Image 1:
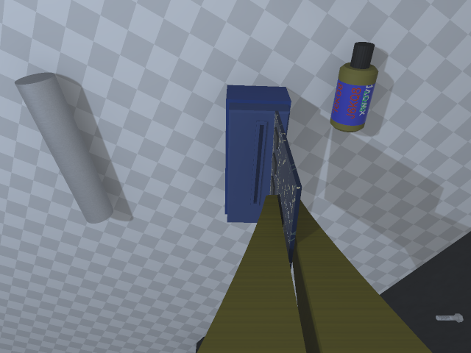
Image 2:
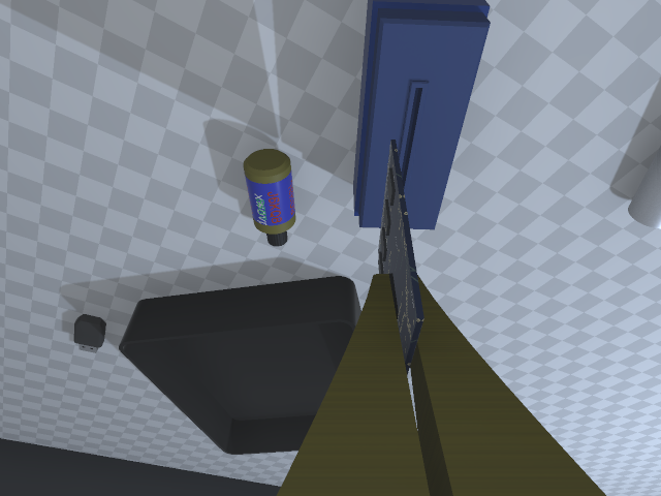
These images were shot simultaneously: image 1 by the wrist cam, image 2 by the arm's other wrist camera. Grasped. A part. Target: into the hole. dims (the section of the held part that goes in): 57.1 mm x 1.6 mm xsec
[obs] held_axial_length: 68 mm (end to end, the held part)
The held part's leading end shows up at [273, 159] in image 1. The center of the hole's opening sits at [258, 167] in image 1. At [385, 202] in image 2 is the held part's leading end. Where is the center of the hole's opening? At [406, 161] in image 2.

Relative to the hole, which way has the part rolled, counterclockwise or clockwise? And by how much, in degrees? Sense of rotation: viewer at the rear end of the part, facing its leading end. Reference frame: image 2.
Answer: 2 deg counterclockwise

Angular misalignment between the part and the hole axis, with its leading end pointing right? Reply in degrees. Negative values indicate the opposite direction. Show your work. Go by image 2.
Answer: Leading end at [385, 202]
50 mm back along its center line: [398, 315]
If it were straight, that would be at [398, 309]
The difference has a component of 1.5 px left
At about 3.36 px/mm, that's 1.5 / 3.36 = 0.4 mm
Its rear end leans asin(0.4 / 50) = 0° that way
=> 0

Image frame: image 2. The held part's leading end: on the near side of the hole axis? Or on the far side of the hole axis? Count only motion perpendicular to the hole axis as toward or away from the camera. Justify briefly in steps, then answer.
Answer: Image 2: leading end at [385, 202], hole at [406, 161]
Image 1: leading end at [273, 159], hole at [258, 167]
Let g be the gap along the axis, d the offset away from image 2's camera, and s the offset to the right in image 2
s ≈ -9.9 mm
In image 2 it looks 13.2 mm out along the axis: 0.57 g + 0.82 d + 0.04 s = 13.2
In image 1 it looks -3.7 mm out along the axis: 0.58 g - 0.81 d + 0.09 s = -3.7
Solving: g = 9.3 mm, d = 10.1 mm
=> Far side

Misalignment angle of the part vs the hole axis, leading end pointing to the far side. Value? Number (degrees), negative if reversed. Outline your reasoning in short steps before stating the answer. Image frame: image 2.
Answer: If it were straight, the part would be seen about 40° from end-on
It's seen about 44° from end-on
Its rear end leans 44 - 40 = 4° to the far side, so its leading end points to the near side
=> -4

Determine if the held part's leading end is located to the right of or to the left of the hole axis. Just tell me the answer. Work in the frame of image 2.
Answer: Left

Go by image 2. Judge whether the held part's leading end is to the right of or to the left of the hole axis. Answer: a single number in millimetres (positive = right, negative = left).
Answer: -9.9
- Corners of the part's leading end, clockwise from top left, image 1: [274, 112], [278, 112], [271, 199], [269, 199]
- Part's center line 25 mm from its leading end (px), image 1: [278, 184]
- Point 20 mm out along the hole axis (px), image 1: [260, 188]
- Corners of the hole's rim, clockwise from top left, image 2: [415, 88], [422, 88], [398, 218], [393, 218]
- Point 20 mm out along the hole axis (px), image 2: [412, 194]
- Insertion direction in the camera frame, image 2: [0.01, -0.70, 0.72]
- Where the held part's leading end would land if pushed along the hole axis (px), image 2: [383, 187]
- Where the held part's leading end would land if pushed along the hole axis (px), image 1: [271, 150]
